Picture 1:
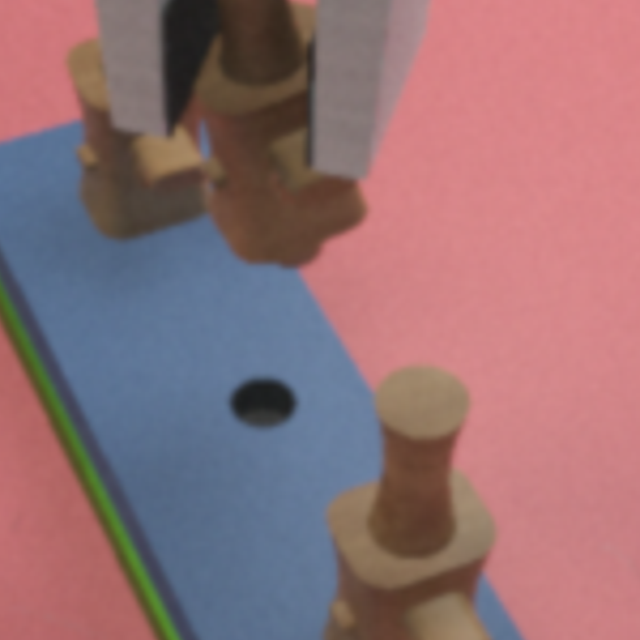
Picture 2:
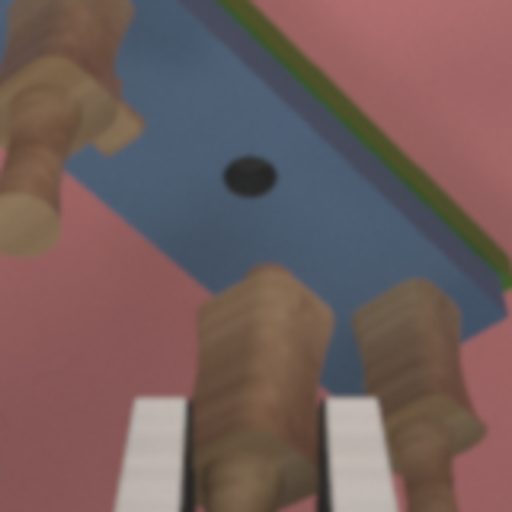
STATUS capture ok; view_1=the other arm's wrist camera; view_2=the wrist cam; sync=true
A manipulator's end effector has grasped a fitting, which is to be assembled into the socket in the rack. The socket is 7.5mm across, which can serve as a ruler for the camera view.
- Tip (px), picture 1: (294,247)
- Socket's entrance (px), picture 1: (263,402)
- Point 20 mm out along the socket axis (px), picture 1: (262,281)
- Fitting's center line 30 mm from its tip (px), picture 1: (259,31)
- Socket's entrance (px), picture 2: (250,177)
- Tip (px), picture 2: (270,280)
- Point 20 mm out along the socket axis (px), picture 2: (249,282)
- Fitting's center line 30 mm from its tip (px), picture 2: (240,505)
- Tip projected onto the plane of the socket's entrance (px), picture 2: (268,159)
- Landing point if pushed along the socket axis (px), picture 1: (292,387)

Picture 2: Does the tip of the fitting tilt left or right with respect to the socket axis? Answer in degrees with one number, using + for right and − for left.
+6.5

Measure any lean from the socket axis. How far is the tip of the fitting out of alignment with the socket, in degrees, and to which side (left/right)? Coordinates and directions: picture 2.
6.5 degrees, right

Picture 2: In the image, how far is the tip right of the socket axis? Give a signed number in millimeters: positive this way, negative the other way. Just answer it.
+2.6

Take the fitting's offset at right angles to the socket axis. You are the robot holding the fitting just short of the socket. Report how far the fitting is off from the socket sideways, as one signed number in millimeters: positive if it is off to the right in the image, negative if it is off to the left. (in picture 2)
+2.6 mm

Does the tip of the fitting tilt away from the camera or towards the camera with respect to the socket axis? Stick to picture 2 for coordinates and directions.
Towards

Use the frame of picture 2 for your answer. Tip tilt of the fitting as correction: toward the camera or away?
As correction, the tip should be tilted 2.9° away from the camera.

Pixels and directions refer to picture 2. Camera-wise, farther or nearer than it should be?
Nearer

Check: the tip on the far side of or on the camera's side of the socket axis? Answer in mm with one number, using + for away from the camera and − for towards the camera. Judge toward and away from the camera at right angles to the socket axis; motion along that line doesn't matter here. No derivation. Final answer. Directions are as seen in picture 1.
+2.3

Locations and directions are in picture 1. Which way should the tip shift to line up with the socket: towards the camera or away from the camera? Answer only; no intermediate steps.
Towards

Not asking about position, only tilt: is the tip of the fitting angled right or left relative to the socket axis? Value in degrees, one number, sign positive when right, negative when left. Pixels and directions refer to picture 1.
+7.0

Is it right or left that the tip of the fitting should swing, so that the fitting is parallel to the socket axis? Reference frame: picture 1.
Left
